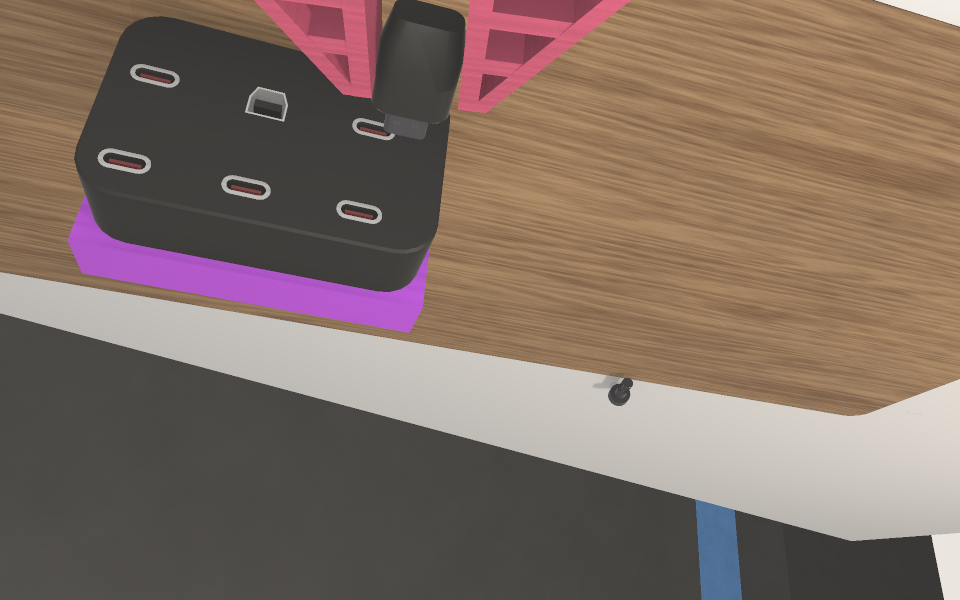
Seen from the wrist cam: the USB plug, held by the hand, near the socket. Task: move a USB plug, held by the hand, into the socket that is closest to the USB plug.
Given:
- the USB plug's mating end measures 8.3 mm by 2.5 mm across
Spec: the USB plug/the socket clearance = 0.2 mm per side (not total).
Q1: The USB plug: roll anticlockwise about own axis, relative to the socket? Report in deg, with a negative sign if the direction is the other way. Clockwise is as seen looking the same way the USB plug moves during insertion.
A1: -0.8
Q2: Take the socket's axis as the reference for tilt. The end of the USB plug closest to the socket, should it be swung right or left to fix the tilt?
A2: It should be swung left.
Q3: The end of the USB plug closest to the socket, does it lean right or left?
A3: It leans right.
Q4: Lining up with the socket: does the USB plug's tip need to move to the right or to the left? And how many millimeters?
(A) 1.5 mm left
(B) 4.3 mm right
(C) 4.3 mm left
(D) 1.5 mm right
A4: C
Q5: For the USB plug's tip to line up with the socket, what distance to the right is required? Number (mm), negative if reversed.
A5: -4.3
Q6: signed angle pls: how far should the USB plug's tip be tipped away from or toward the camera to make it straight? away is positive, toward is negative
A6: +7.4°
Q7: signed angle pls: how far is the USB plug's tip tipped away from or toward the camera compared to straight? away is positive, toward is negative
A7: -7.4°
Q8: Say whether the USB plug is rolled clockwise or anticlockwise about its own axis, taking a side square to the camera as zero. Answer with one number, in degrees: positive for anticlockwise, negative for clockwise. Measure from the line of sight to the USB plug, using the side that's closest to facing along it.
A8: +2.4
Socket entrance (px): (359, 212)
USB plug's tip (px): (404, 132)
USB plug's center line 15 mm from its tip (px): (417, 72)
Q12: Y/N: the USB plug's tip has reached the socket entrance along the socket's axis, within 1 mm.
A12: No
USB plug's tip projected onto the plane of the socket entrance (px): (377, 215)
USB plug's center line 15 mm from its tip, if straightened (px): (420, 81)
